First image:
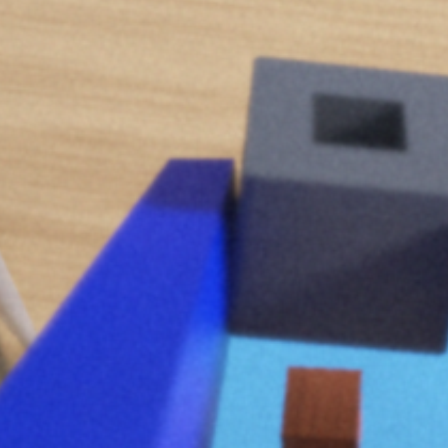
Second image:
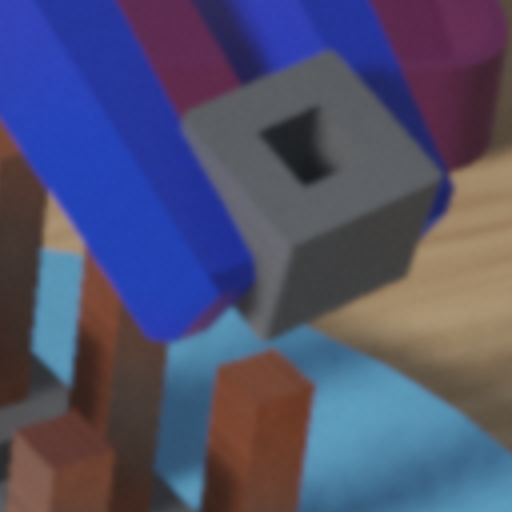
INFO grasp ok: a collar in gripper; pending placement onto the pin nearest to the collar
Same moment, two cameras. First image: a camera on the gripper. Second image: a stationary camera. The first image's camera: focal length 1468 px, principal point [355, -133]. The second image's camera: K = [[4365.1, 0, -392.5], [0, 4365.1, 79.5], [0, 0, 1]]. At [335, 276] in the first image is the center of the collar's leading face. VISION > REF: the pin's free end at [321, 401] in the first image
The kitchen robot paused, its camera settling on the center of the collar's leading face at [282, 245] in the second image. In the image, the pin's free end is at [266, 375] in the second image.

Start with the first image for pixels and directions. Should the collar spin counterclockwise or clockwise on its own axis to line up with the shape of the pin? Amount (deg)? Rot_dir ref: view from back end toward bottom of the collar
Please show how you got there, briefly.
Across its bottom, its midline runs from [230, 266] to [440, 286]
Matched to the pin, that would run from [230, 263] to [440, 290]
So it's rolled about 3° counterclockwise
=> Clockwise, 3 deg
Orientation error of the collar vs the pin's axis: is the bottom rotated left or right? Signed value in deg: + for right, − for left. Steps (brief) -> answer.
Bottom at [335, 276]
10 mm back along its center line: [349, 184]
If it were straight, that would be at [335, 205]
The difference has a component of 14.5 px right
At about 11.45 px/mm, that's 14.5 / 11.45 = 1.3 mm
Its back end leans asin(1.3 / 10) = 7° that way, so its bottom points left
=> -7
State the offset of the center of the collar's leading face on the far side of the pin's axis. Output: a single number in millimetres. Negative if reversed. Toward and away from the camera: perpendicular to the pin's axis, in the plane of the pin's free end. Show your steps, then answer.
The first image: bottom at [335, 276], pin at [321, 401]
The second image: bottom at [282, 245], pin at [266, 375]
Let g be the gap along the axis, d the offset away from the first image's camera, and s the offset to the right in the first image
s ≈ 1.4 mm
In the first image it looks 10.6 mm out along the axis: 0.53 g + 0.85 d - 0.01 s = 10.6
In the second image it looks 13.6 mm out along the axis: 0.81 g - 0.42 d - 0.41 s = 13.6
Solving: g = 18.1 mm, d = 1.2 mm
=> 1.2
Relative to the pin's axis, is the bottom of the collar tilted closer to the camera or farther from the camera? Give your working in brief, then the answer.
If it were straight, the collar would be seen about 36° from end-on
It's seen about 52° from end-on
Its back end leans 52 - 36 = 16° farther from the camera, so its bottom points closer to the camera
=> Closer
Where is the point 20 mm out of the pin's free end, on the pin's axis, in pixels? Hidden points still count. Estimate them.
[320, 275]
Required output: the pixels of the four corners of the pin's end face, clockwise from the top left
[287, 365], [362, 369], [358, 439], [279, 434]
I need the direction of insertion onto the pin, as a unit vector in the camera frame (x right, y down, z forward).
[-0.01, 0.79, 0.62]
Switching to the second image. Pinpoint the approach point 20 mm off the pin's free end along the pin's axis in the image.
[287, 221]
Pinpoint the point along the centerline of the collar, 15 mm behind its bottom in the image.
[309, 154]
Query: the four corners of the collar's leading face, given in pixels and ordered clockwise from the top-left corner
[154, 214], [302, 148], [412, 276], [262, 346]
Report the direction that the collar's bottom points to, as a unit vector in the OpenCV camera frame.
[-0.06, 0.64, 0.76]
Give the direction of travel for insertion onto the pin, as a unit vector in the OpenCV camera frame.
[-0.03, 0.84, 0.54]
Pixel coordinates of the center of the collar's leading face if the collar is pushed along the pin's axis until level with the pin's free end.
[263, 385]
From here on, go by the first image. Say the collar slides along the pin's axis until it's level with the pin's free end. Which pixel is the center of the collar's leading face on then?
[335, 389]
